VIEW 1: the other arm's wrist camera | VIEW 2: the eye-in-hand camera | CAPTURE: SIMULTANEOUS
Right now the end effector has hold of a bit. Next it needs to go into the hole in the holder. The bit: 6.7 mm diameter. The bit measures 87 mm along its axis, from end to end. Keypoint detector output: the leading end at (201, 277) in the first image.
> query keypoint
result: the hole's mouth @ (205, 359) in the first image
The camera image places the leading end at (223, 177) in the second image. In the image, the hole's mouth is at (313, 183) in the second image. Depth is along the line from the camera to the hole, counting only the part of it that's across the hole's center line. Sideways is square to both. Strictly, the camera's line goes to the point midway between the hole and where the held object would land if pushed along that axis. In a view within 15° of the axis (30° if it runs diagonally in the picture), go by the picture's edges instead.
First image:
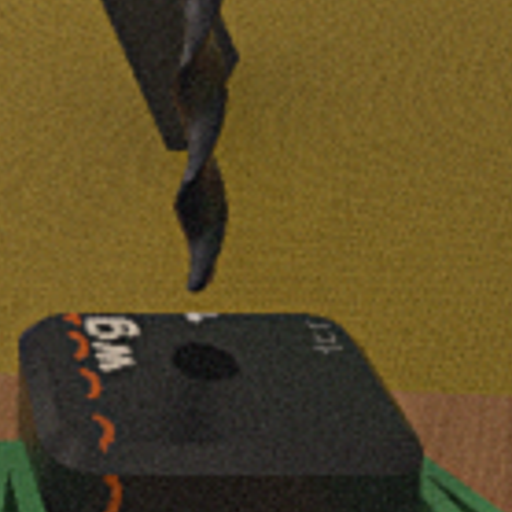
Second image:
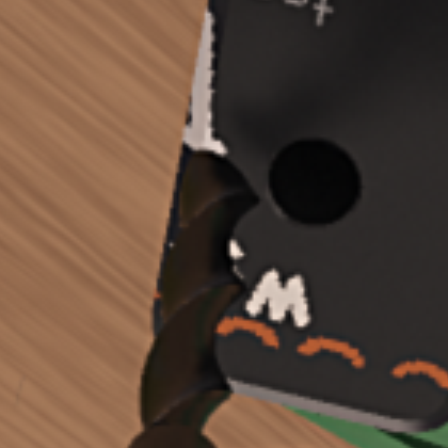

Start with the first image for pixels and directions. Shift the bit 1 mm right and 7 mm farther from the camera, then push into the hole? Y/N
No. That move goes the wrong way. Swing the bit's back end 2° right and 9° farther from the camera, pivoting on its leading end. Shift the bit 1 mm right and 7 mm closer to the camera. Then push it straight in.
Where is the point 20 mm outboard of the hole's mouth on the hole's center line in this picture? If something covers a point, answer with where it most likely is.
(211, 209)
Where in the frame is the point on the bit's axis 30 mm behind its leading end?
(199, 72)
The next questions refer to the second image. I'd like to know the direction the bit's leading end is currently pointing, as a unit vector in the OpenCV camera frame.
[-0.07, -0.47, 0.88]
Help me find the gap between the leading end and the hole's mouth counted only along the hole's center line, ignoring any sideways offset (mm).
7 mm
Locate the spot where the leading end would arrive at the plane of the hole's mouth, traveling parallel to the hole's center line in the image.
(239, 153)
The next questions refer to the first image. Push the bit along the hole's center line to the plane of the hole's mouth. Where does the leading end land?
(199, 327)
